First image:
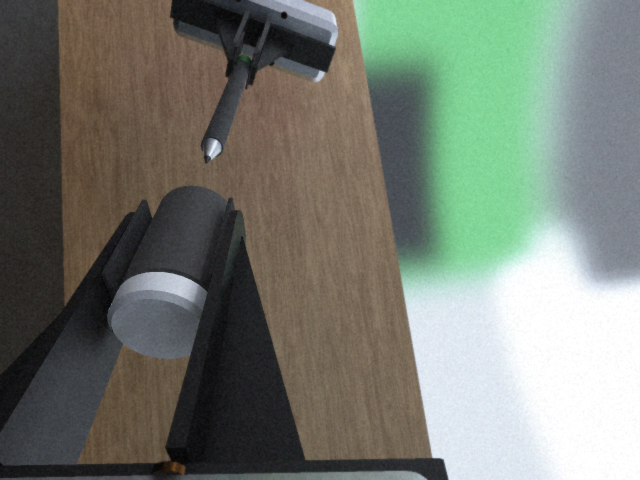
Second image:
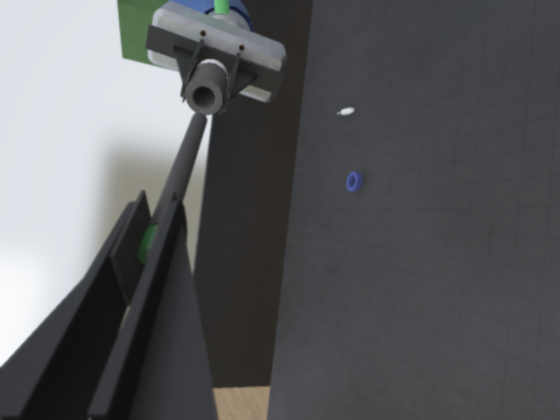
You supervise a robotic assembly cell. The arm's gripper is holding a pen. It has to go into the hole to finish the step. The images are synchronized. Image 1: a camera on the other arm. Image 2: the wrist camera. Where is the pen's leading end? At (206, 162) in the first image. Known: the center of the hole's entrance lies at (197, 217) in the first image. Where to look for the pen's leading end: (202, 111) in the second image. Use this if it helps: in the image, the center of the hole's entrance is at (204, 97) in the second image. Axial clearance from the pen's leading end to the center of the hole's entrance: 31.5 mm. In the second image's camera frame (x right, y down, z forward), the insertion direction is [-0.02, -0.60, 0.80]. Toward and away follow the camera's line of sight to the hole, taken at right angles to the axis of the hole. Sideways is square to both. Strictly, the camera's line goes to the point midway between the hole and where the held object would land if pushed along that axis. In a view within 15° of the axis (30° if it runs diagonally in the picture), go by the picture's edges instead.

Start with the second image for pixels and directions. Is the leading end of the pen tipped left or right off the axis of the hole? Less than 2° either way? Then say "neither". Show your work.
Leading end at (202, 111)
50 mm back along its center line: (189, 148)
If it were straight, that would be at (189, 149)
The difference has a component of 0.6 px left
At about 2.04 px/mm, that's 0.6 / 2.04 = 0.3 mm
Its rear end leans asin(0.3 / 50) = 0° that way
Final answer: neither
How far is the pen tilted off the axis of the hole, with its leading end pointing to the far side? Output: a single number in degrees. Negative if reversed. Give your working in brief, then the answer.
Leading end at (202, 111)
50 mm back along its center line: (189, 148)
If it were straight, that would be at (189, 149)
The difference has a component of 0.8 px to the near side
At about 1.72 px/mm, that's 0.8 / 1.72 = 0.5 mm
Its rear end leans asin(0.5 / 50) = 1° that way, so its leading end points to the far side
Final answer: 1
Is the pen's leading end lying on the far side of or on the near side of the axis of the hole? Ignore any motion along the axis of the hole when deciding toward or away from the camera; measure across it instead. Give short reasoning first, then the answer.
The second image: leading end at (202, 111), hole at (204, 97)
The first image: leading end at (206, 162), hole at (197, 217)
Let g be the gap along the axis, d the offset away from the second image's camera, and s the offset to the right in the second image
s ≈ 1.9 mm
In the second image it looks 7.6 mm out along the axis: 0.37 g + 0.93 d - 0.01 s = 7.6
In the first image it looks 21.6 mm out along the axis: 0.61 g - 0.69 d - 0.38 s = 21.6
Solving: g = 31.6 mm, d = -4.4 mm
Final answer: near side
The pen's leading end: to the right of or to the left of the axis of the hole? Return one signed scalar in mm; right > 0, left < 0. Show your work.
Leading end at (202, 111), hole at (204, 97)
Gap along the axis ≈ 31.5 mm
Pushed straight in, it lands at (208, 93)
Its miss has a component of 2.8 px right
Scale that way ≈ 1.52 px/mm
Offset = 2.8 / 1.52 = 1.8 mm
Final answer: 1.8
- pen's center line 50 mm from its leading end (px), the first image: (225, 112)
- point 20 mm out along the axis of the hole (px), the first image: (208, 187)
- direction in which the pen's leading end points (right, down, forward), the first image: [0.01, 0.63, -0.78]
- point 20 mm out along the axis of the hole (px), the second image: (200, 109)
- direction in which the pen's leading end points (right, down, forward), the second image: [-0.02, -0.59, 0.81]
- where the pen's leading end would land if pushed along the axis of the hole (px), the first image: (188, 207)
